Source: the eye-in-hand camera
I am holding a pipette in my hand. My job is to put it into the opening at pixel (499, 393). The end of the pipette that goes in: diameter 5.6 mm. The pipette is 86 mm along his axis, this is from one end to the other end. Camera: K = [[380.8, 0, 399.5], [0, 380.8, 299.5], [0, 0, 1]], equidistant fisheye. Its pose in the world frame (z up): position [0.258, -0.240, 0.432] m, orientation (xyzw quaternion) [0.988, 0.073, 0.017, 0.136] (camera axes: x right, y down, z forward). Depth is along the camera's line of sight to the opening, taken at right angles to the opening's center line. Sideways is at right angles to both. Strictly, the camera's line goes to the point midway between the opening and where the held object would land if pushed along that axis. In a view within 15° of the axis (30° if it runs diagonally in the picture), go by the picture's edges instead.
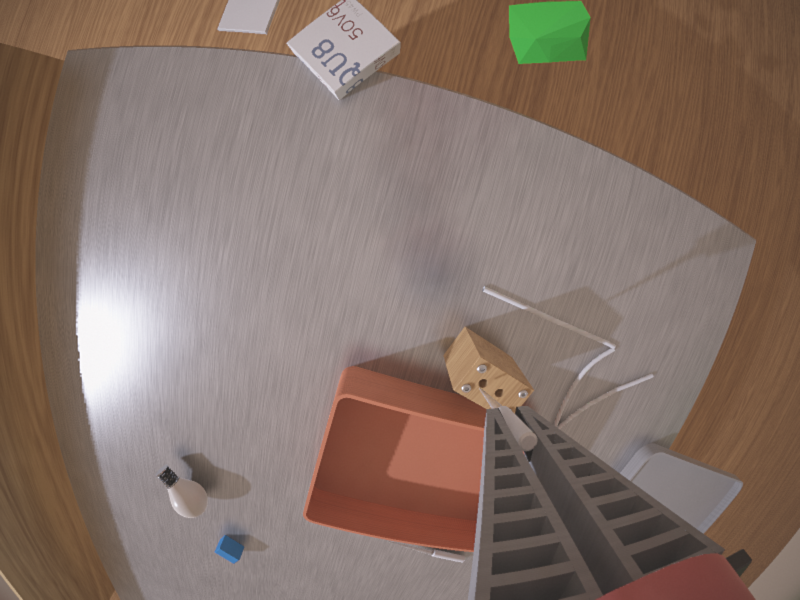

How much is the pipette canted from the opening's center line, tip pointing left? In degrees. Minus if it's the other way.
6
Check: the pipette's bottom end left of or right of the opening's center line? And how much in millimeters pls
9.3 mm left
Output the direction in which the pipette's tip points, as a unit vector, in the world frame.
[0.04, -0.26, -0.97]
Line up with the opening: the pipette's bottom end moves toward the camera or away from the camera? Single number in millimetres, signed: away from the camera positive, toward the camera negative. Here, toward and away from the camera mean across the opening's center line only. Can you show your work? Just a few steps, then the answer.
Tip at (480, 388), opening at (499, 393)
Gap along the axis ≈ 5.6 mm
Pushed straight in, it lands at (478, 384)
Its miss has a component of 17.3 px toward the camera
Scale that way ≈ 1.39 px/mm
Offset = 17.3 / 1.39 = 12.4 mm
Answer: 12.4
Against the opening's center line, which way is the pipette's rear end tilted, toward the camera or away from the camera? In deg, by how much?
14 degrees toward
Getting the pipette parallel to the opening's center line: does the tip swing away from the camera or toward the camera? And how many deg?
14 degrees toward
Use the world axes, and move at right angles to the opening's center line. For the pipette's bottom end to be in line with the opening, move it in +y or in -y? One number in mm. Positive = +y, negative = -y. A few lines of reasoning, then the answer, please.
Move right ≈ 9.3 mm, along [0.82, 0.58, 0.00]
Move away from the camera ≈ 12.5 mm, along [0.58, -0.82, 0.00]
y: 9.3 × 0.58 + 12.5 × -0.82 = -4.9 mm
Answer: -4.9
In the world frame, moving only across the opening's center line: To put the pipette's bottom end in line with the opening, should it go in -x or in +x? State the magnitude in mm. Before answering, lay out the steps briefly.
Move right ≈ 9.3 mm, along [0.82, 0.58, 0.00]
Move away from the camera ≈ 12.5 mm, along [0.58, -0.82, 0.00]
x: 9.3 × 0.82 + 12.5 × 0.58 = 14.9 mm
Answer: 14.9 mm +x
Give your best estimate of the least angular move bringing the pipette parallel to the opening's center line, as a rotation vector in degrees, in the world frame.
[15, 2, 0]
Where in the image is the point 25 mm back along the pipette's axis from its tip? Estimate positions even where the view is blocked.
(490, 399)
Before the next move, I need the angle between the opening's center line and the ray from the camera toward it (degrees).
34
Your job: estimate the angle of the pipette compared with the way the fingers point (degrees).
15
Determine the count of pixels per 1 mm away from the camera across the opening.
1.4
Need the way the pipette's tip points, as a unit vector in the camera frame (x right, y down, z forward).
[-0.01, -0.01, 1.00]
